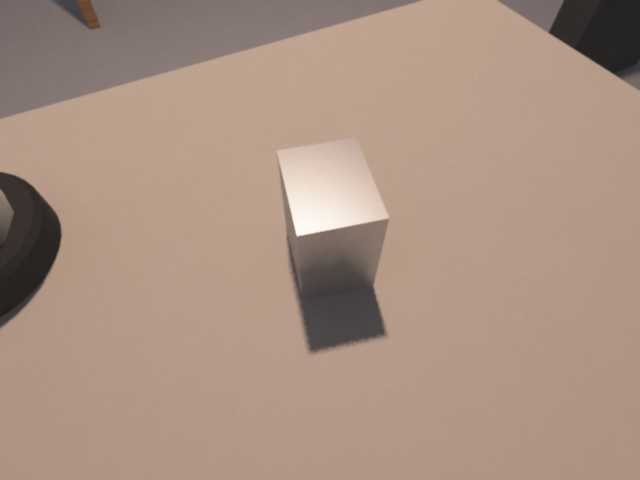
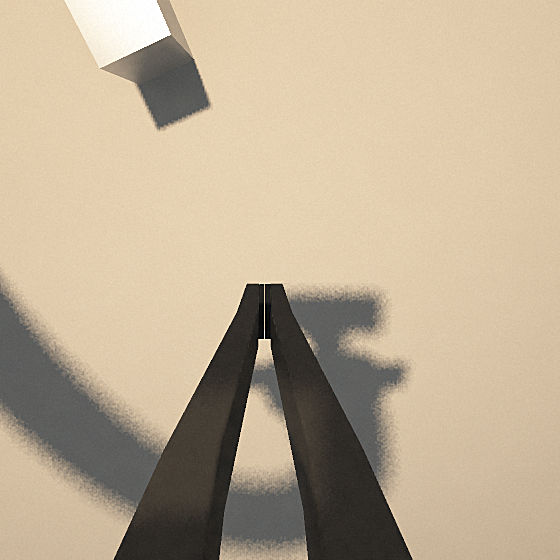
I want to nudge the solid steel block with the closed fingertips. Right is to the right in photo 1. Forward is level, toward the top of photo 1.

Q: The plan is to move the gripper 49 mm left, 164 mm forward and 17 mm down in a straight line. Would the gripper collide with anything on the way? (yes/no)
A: no
